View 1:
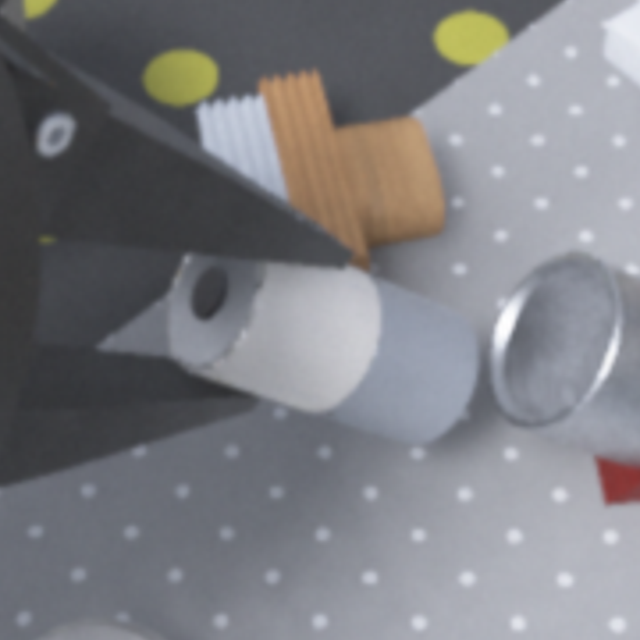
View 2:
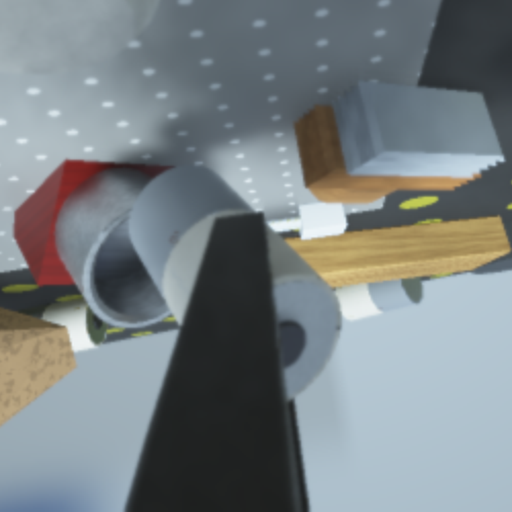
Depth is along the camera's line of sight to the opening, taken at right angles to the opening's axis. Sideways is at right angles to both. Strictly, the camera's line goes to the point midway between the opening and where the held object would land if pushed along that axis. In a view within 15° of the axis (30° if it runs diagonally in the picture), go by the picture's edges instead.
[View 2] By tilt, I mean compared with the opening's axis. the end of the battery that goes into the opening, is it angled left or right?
right
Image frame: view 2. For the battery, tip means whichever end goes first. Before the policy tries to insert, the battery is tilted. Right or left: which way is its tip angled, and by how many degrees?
Right, 5 degrees
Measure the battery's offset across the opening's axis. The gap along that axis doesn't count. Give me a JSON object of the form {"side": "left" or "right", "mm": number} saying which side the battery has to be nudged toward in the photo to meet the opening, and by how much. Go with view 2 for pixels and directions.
{"side": "left", "mm": 13.8}
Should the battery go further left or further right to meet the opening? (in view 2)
left
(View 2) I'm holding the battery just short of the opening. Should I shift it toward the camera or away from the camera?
I should shift it away from the camera.
